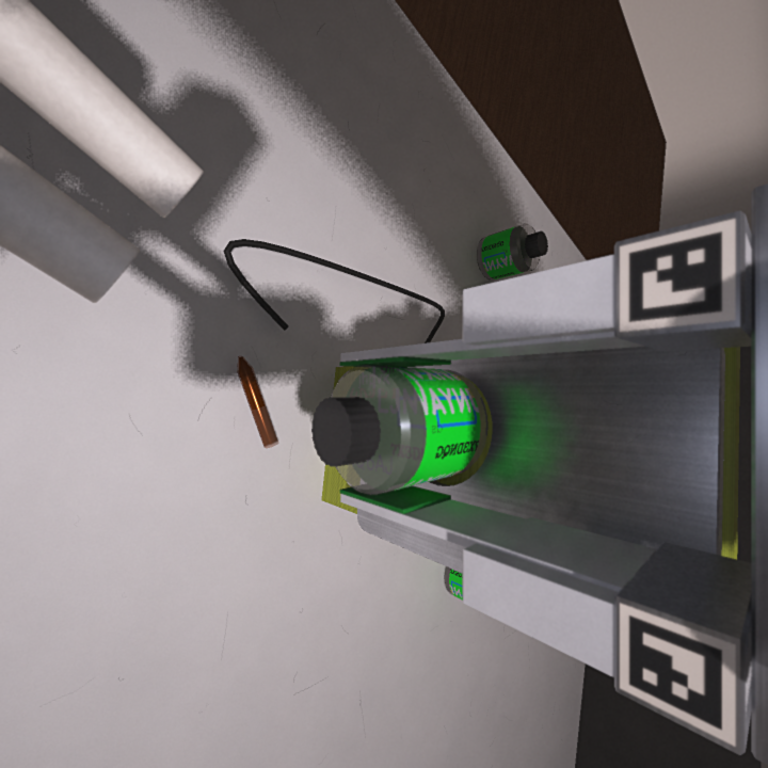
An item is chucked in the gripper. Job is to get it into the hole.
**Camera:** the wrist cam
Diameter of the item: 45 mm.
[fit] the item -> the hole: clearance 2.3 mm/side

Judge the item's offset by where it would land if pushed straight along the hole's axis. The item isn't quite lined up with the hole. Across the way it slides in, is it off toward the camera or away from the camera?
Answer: toward

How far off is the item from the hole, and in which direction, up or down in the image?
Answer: 3.0 mm up

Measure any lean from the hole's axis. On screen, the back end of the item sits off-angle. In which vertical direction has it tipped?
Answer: Down

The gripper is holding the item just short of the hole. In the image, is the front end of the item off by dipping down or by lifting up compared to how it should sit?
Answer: up
